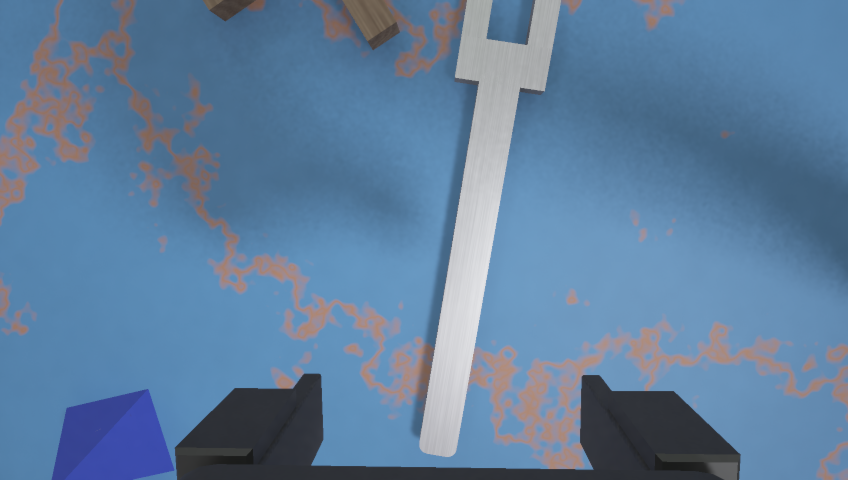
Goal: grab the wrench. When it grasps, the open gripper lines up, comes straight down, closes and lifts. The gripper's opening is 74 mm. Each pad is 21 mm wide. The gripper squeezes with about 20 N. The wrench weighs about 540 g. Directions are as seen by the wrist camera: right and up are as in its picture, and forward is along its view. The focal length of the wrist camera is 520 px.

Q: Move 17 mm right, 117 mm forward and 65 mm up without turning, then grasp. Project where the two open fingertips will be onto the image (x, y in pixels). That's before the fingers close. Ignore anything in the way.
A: (399, 209) and (544, 207)

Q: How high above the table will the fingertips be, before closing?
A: 12 mm

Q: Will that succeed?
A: No.
